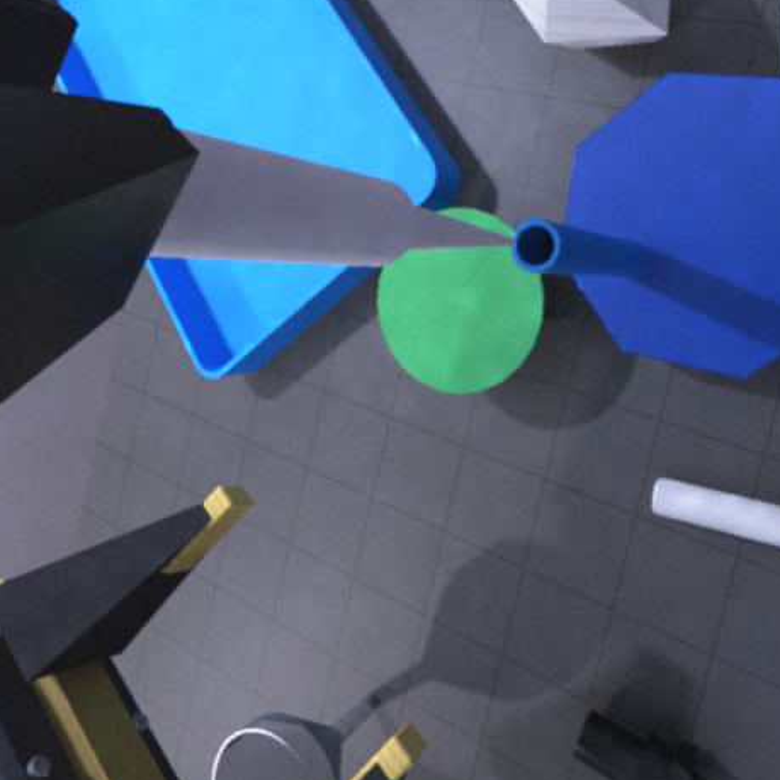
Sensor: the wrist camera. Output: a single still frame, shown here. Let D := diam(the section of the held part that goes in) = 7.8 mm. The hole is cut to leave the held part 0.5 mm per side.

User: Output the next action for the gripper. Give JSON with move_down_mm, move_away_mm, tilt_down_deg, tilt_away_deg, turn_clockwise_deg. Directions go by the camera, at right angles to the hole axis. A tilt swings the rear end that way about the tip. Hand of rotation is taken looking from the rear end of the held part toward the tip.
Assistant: {"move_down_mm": 0.0, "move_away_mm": 0.0, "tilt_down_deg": 0, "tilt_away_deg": 0, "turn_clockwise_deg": 0}
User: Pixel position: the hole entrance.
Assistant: [535, 245]
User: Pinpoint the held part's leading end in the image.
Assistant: [513, 242]
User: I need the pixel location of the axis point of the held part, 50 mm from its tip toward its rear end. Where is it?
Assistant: [372, 222]
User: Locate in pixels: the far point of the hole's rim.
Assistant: [516, 242]
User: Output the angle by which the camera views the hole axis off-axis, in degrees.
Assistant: 21.1°
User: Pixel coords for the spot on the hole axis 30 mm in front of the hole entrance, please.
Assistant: [475, 236]
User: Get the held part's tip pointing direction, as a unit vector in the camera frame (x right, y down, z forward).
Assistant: [0.42, 0.05, 0.91]
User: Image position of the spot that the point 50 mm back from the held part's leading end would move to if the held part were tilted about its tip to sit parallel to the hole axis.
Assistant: [372, 222]
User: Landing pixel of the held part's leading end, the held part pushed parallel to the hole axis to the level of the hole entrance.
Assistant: [535, 245]
